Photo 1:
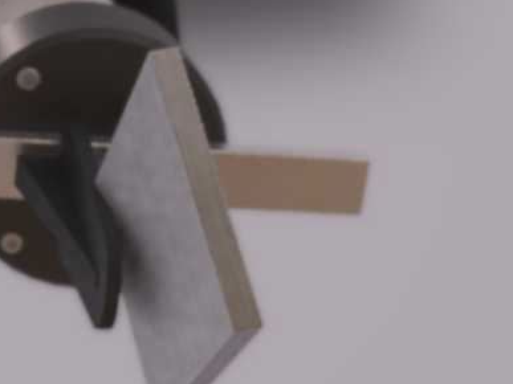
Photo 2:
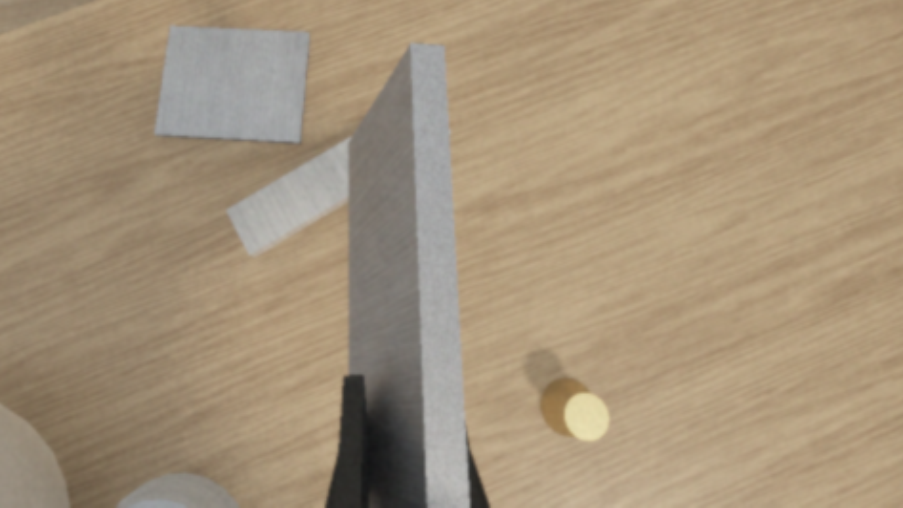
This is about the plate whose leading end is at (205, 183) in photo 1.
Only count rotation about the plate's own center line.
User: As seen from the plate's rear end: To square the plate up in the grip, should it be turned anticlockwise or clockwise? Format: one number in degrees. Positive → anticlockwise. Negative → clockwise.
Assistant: 14
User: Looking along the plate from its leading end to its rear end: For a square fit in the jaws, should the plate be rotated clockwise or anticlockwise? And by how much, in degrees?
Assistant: Clockwise, 14°
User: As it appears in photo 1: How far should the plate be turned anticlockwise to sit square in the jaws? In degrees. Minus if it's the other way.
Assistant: -14
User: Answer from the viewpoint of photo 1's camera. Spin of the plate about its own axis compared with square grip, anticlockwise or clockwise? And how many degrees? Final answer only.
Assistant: Anticlockwise, 14°
